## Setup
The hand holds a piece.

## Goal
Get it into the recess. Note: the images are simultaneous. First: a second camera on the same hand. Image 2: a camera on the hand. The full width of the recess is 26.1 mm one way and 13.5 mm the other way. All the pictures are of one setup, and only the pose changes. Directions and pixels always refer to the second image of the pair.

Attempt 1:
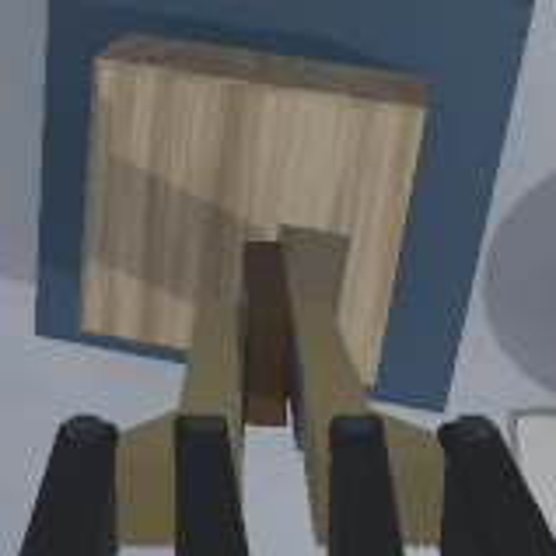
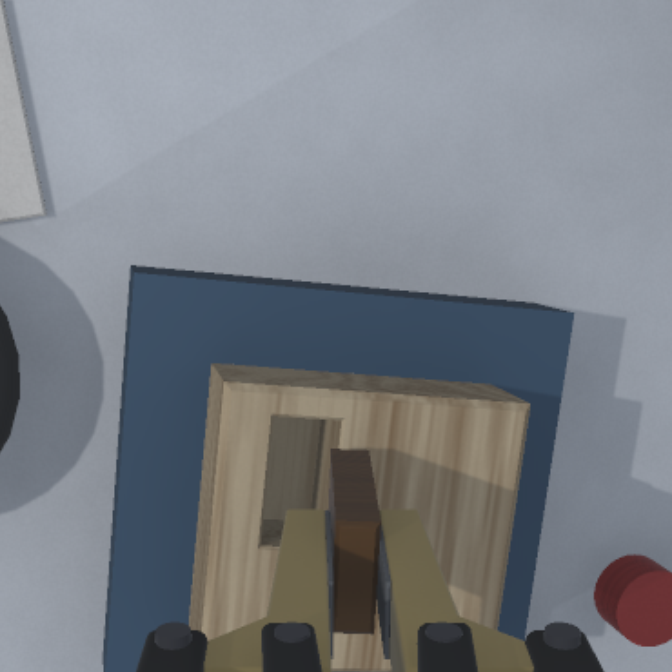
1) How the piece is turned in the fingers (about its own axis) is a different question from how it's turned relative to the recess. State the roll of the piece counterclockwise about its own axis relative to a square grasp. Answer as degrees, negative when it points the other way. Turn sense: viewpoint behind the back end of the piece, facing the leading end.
-2

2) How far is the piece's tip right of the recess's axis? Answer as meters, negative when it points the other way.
0.0083

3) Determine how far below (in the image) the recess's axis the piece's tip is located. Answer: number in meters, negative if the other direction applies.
0.0018

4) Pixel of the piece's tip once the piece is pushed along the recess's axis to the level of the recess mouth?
[342, 491]

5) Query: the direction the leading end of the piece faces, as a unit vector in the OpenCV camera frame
[0.00, -0.30, 0.95]

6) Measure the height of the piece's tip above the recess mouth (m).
0.0040 m

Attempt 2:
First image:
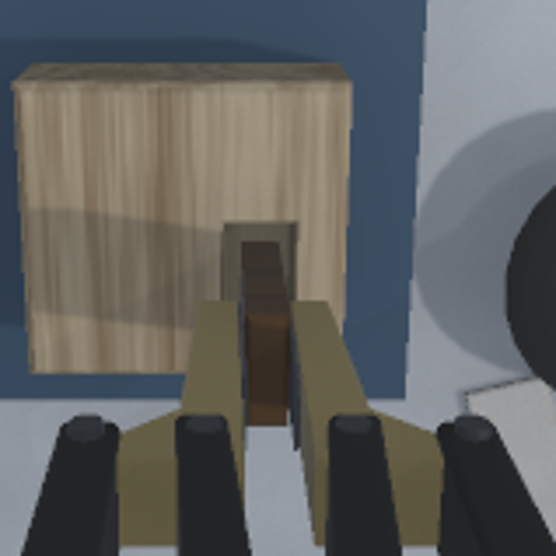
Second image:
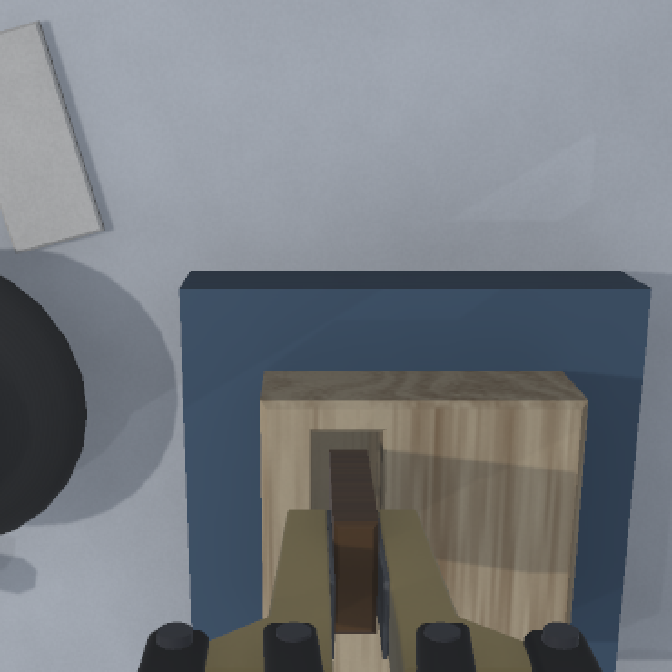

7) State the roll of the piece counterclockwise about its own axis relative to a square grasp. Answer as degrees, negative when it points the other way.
0

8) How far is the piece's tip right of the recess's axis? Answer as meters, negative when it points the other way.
0.0000

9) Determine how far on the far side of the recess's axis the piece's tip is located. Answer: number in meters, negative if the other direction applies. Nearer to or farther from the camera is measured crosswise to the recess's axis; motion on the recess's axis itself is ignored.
0.0000

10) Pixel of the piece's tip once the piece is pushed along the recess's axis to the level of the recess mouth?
[347, 496]

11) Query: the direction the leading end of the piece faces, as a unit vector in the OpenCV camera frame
[0.00, -0.30, 0.95]

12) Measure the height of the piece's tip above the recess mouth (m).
0.0002 m

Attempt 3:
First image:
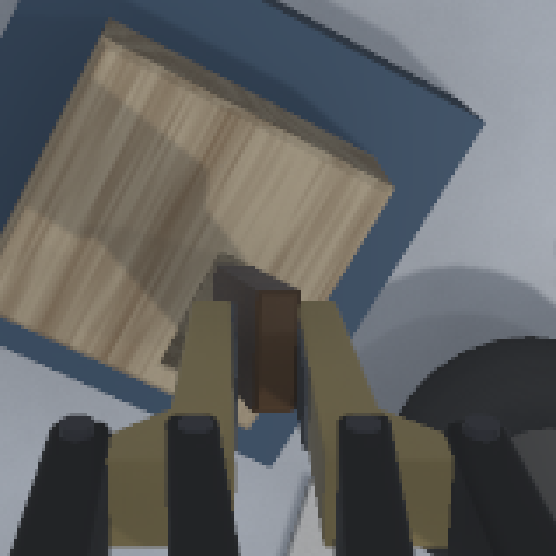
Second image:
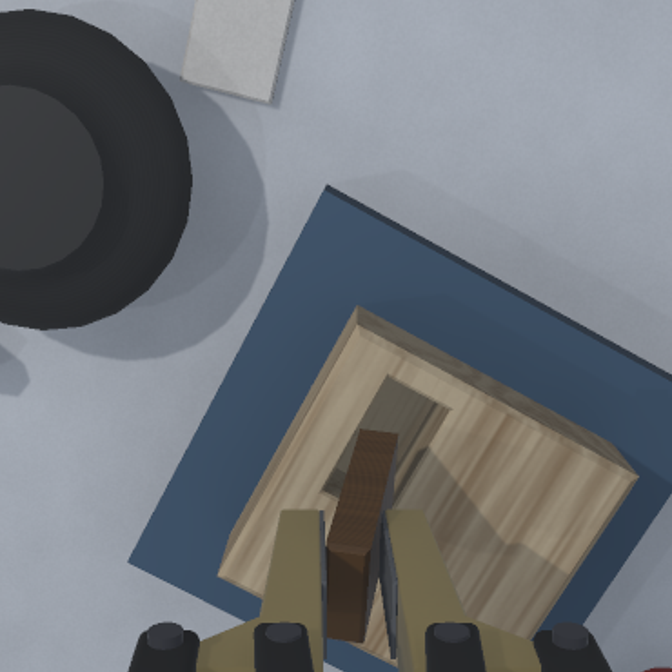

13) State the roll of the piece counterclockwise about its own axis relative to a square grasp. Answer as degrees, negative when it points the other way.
-2

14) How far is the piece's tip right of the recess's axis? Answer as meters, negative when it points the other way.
-0.0021

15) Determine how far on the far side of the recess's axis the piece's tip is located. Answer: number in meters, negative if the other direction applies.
0.0032

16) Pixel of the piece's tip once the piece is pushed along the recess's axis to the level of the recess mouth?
[376, 468]

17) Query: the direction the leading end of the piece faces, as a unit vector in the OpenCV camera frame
[0.19, -0.50, 0.85]

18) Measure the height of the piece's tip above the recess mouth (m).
0.0033 m
